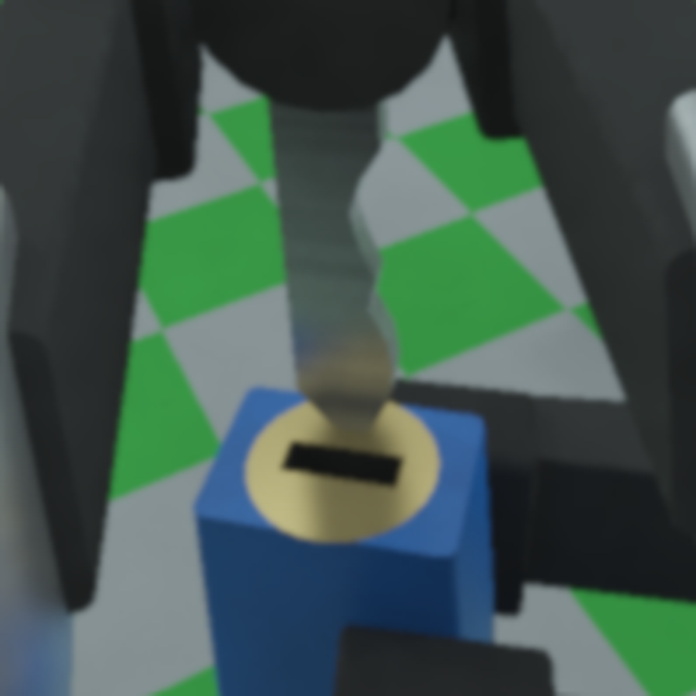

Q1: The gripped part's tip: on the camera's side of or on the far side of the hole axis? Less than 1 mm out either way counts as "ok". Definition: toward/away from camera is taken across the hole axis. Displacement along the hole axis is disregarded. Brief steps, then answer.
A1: Leading end at x=355, y=419, hole at x=342, y=463
Gap along the axis ≈ 0.1 mm
Pushed straight in, it lands at x=355, y=420
Its miss has a component of 41.5 px away from the camera
Scale that way ≈ 9.75 px/mm
Offset = 41.5 / 9.75 = 4.3 mm
Final answer: Far side
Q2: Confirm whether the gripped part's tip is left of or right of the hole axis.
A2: Right
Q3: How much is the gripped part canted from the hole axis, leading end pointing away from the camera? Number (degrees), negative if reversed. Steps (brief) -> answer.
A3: If it were straight, the gripped part would be seen about 49° from end-on
It's seen about 49° from end-on
Its back end leans 49 - 49 = 0°
Final answer: 0
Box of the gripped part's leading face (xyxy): [336, 406, 375, 432]
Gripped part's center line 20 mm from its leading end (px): x=335, y=191
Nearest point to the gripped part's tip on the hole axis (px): x=342, y=462
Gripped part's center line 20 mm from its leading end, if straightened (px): x=335, y=191
